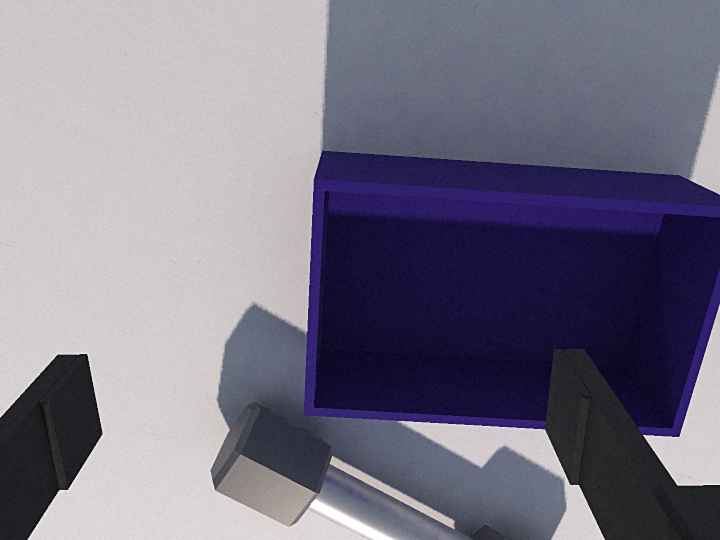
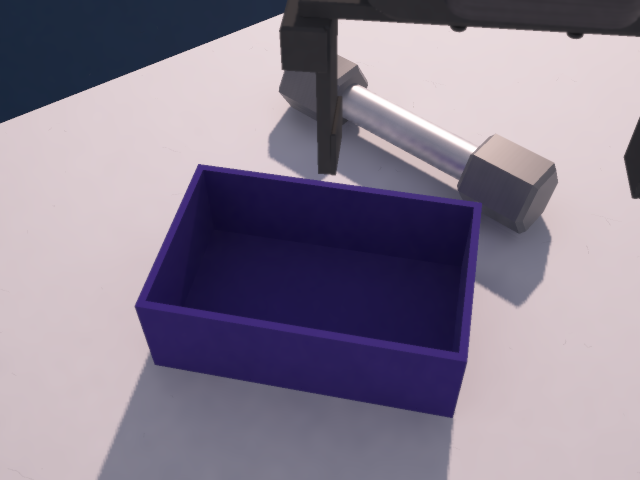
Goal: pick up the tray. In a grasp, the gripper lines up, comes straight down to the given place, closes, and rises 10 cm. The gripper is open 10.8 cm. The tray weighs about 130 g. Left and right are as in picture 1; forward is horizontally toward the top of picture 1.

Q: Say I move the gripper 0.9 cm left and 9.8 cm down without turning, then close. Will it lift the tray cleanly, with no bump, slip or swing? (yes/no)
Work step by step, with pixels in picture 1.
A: Open fingertips: [172, 253] and [455, 250]
Their height above the table: 4.5 cm
Way in: clear.
The fingers overlap it by 0.8 cm from their tips.
Width at the pads: 0.4 cm
Once gripped, the pads press on it head-on.
Weight: about 130 g
Center of mass: [494, 285], 7.9 cm horizontally from the middle of where it's gripped
The pads can hold that.
Answer: yes

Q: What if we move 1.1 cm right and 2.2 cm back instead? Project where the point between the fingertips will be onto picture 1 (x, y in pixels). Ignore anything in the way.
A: [367, 467]

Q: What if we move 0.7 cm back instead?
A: [322, 417]
